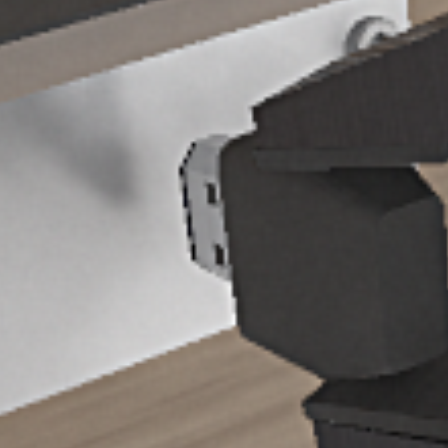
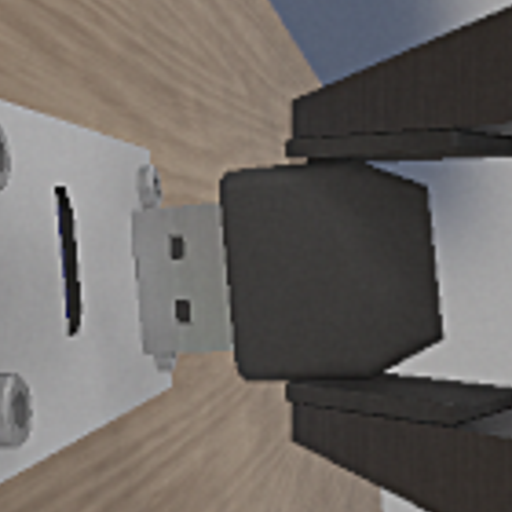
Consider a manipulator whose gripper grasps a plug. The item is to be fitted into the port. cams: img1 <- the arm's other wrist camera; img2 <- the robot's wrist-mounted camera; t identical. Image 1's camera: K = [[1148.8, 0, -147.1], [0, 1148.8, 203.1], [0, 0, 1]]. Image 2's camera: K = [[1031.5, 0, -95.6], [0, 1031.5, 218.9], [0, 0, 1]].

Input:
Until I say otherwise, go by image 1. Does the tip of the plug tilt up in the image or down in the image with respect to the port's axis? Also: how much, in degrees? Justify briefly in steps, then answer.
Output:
Tip at (208, 207)
20 mm back along its center line: (357, 263)
If it were straight, that would be at (357, 264)
The difference has a component of 1.1 px up in the image
At about 12.4 px/mm, that's 1.1 / 12.4 = 0.1 mm
Its tail end leans asin(0.1 / 20) = 0° that way
Answer: 0 degrees
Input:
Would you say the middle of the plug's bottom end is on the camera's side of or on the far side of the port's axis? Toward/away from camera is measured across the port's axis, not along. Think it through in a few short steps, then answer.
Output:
Image 1: tip at (208, 207), port at (206, 207)
Image 2: tip at (141, 281), port at (69, 260)
Let g be the gap along the axis, d the offset away from image 1's camera, and s the offset downward in image 1
s ≈ -0.1 mm
In image 1 it looks 0.2 mm out along the axis: 0.62 g + 0.78 d = 0.2
In image 2 it looks 6.8 mm out along the axis: 0.95 g - 0.25 d + 0.18 s = 6.8
Solving: g = 6.0 mm, d = -4.5 mm
Answer: Camera's side
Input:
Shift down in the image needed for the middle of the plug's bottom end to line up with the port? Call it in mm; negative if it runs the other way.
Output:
0.1
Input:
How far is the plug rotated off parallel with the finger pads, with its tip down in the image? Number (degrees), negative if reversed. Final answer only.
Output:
-5
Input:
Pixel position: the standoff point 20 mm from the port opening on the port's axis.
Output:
(344, 260)
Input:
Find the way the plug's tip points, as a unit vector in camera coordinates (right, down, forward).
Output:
[-0.32, -0.22, 0.92]
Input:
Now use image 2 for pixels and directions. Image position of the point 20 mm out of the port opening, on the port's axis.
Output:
(282, 242)
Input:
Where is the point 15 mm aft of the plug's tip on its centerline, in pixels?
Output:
(301, 270)
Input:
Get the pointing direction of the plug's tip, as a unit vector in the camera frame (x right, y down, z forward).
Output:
[-0.89, 0.09, 0.45]
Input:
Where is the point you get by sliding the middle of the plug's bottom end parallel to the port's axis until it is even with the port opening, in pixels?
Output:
(83, 285)
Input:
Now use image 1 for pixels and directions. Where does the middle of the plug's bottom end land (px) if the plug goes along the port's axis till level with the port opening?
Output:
(173, 194)
